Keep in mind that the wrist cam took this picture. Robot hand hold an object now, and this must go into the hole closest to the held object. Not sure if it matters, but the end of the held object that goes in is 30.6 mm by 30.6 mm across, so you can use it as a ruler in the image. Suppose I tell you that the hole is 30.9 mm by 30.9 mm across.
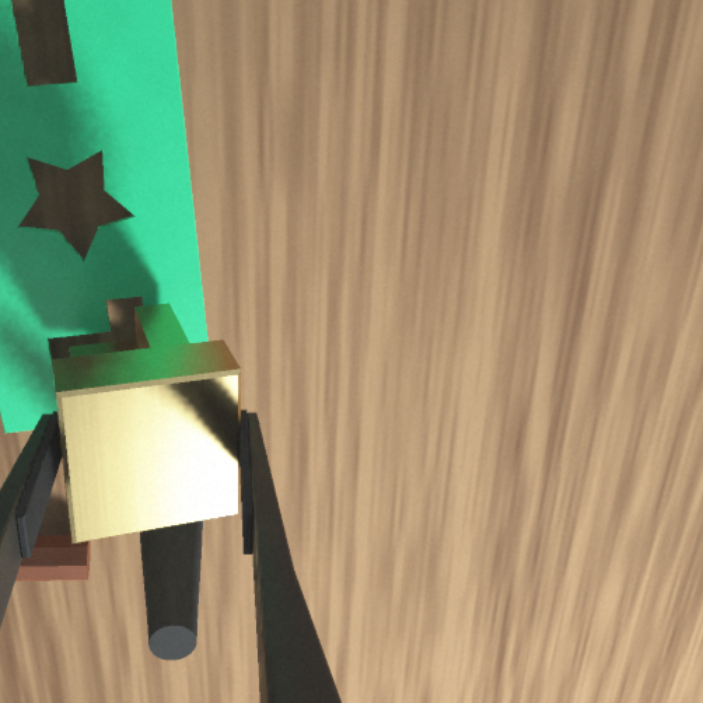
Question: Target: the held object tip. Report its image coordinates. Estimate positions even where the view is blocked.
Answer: x=121, y=352

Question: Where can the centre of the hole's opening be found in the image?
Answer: x=98, y=346

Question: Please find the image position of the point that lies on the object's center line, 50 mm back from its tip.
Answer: x=149, y=439

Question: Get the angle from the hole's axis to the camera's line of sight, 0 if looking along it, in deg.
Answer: 27°

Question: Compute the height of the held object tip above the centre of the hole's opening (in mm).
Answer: 5.9 mm

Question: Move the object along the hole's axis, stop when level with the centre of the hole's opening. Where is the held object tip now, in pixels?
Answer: x=122, y=343

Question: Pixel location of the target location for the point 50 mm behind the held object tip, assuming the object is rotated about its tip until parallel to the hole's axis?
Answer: x=111, y=443

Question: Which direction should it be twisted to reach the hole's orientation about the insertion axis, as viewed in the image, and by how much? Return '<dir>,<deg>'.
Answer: counterclockwise,5

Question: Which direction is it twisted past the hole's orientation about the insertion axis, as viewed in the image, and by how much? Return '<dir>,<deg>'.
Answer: clockwise,5

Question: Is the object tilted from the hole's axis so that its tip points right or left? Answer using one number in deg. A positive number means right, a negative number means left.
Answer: -11

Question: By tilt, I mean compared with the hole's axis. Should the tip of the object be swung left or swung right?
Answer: It should be swung right.

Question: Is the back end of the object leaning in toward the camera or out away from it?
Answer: toward

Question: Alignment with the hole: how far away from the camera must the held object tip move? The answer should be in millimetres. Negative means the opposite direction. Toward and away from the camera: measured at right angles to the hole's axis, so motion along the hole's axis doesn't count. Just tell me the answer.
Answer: +2.0

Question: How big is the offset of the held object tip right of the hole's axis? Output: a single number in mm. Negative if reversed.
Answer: +7.0

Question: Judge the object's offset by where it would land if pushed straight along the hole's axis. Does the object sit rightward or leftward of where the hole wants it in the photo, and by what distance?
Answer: Rightward, 7.0 mm
